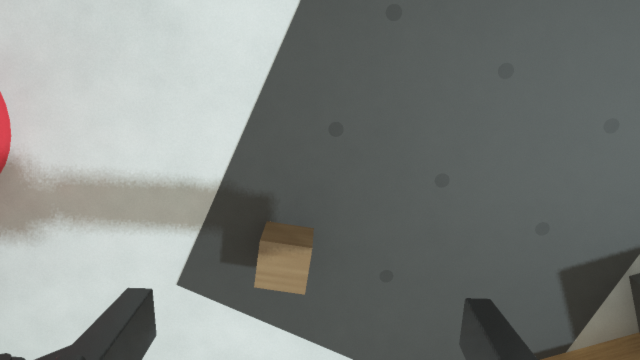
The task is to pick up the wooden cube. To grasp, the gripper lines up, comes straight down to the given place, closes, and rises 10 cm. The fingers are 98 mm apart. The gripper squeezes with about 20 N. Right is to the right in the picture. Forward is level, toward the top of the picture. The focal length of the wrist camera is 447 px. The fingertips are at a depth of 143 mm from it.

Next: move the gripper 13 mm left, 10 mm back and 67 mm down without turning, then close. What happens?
It's held firmly, and lifts cleanly.
